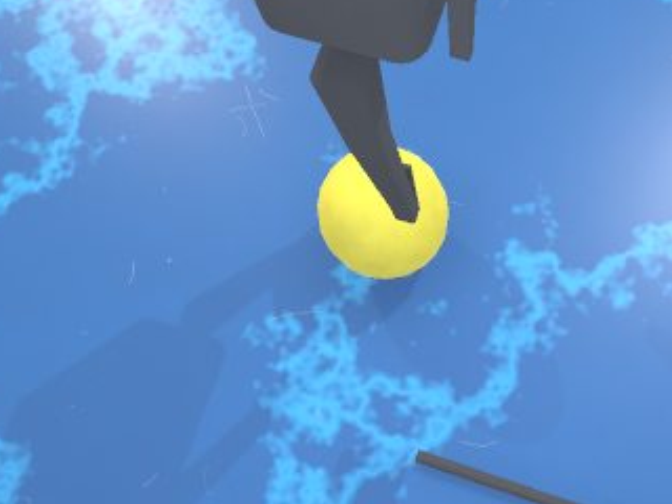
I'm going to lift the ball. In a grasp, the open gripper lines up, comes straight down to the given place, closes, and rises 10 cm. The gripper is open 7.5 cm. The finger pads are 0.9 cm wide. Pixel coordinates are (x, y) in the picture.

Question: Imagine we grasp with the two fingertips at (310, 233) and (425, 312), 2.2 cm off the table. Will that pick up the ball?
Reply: No.
